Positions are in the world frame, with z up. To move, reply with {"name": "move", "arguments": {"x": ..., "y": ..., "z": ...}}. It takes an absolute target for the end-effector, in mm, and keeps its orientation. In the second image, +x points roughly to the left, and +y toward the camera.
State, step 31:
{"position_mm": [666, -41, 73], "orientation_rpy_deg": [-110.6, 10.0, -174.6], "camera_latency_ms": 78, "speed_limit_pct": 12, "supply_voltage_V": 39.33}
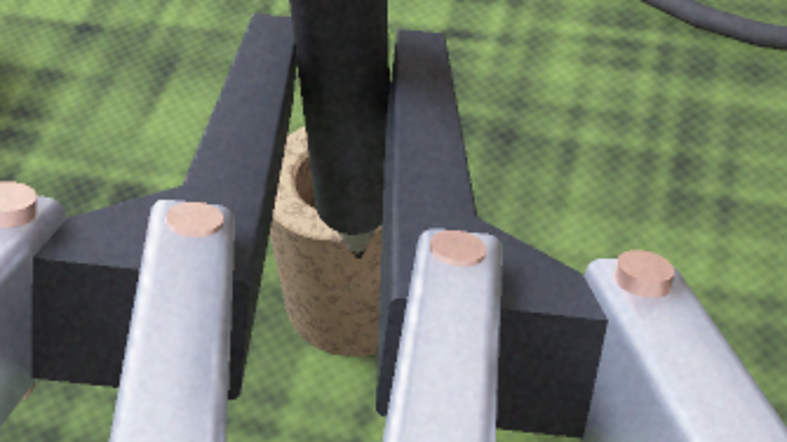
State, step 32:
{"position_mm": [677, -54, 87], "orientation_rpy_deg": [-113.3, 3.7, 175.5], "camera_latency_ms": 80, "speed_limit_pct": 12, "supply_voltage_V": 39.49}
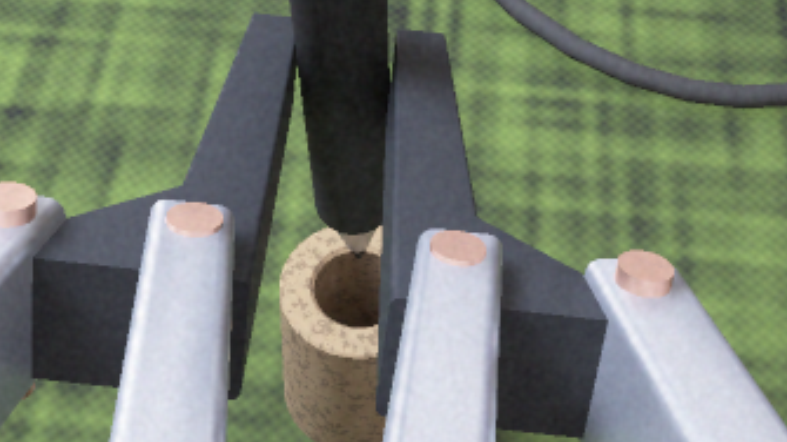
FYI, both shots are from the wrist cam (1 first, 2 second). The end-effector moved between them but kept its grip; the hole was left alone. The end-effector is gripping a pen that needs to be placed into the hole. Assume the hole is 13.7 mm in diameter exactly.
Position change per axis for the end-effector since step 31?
[11, -13, 14]
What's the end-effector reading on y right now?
-54 mm
